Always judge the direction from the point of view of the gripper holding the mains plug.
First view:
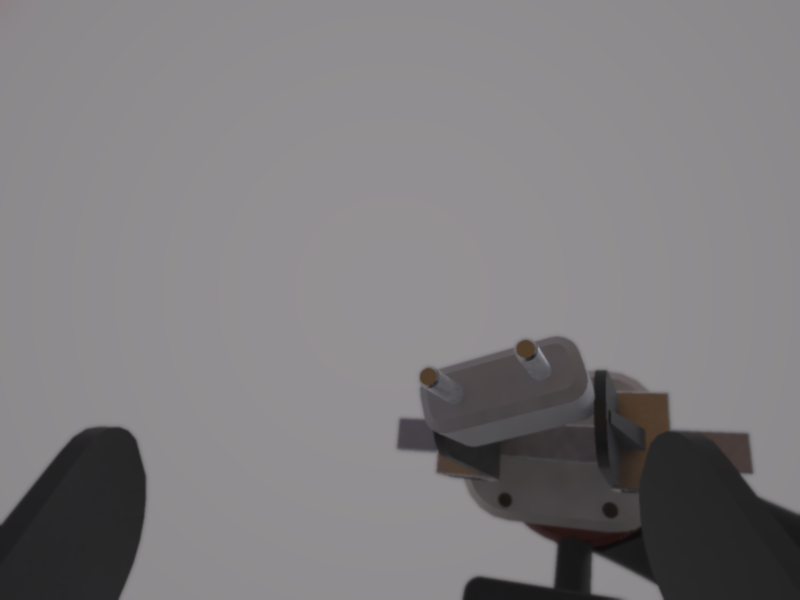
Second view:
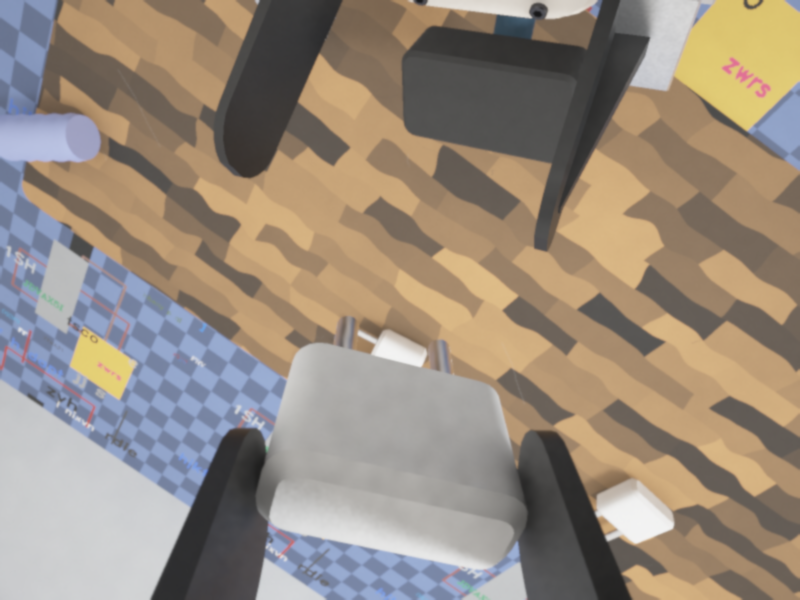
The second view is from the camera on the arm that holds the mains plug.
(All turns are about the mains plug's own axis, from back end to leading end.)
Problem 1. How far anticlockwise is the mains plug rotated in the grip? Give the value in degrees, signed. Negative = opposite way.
-16
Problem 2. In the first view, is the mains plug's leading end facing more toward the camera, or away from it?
toward
